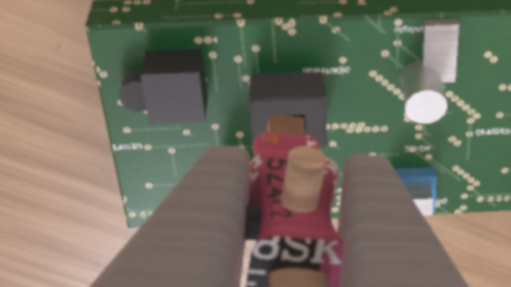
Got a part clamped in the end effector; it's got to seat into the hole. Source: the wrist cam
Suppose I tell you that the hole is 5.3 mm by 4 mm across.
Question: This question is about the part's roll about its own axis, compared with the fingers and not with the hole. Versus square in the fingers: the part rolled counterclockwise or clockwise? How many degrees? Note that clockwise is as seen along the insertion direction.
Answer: clockwise, 6 deg
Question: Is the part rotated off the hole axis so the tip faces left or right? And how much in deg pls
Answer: left, 3 deg
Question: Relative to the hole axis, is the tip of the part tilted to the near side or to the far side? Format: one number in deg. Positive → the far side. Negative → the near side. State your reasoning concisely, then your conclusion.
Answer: If it were straight, the part would be seen about 40° from end-on
It's seen about 32° from end-on
Its tail end leans 40 - 32 = 8° to the near side, so its tip points to the far side
So: 8
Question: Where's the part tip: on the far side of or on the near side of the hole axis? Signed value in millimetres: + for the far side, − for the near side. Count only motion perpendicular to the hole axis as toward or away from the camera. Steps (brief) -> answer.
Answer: Tip at (284, 125), hole at (288, 125)
Gap along the axis ≈ 10.7 mm
Pushed straight in, it lands at (285, 80)
Its miss has a component of 44.8 px to the near side
Scale that way ≈ 5.1 px/mm
Offset = 44.8 / 5.1 = 8.8 mm
So: -8.8
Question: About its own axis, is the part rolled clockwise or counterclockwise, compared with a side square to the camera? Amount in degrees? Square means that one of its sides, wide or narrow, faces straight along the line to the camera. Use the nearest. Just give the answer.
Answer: clockwise, 13 deg
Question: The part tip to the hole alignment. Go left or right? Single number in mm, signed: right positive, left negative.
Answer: 0.6
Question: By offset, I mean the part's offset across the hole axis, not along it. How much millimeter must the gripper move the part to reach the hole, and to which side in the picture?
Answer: 0.6 mm to the right
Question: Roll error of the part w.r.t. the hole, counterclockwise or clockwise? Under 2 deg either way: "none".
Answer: clockwise
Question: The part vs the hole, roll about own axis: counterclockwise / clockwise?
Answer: clockwise
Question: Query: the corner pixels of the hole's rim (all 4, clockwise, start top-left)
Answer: (270, 116), (305, 114), (306, 134), (272, 135)
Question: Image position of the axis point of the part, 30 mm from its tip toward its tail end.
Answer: (297, 263)
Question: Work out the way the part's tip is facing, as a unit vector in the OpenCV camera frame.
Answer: [-0.12, -0.47, 0.87]
